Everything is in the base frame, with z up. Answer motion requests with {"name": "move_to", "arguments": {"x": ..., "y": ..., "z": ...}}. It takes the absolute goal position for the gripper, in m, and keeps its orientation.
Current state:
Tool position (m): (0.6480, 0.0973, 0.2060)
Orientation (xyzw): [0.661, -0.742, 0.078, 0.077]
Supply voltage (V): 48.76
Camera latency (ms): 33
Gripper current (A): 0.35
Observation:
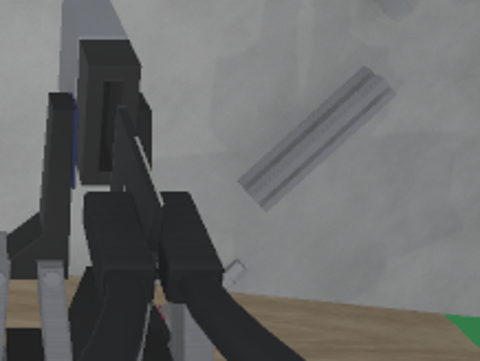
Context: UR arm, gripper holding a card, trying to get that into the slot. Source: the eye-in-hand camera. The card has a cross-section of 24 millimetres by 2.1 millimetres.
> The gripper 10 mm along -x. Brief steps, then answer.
Now at (0.6480, 0.0973, 0.2060)
Move by (-0.0100, 0.0000, 0.0000)
x: 0.6480 - 0.0100 = 0.6380
y: 0.0973 + 0.0000 = 0.0973
z: 0.2060 + 0.0000 = 0.2060
=> {"name": "move_to", "arguments": {"x": 0.6380, "y": 0.0973, "z": 0.2060}}

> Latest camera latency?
33 ms
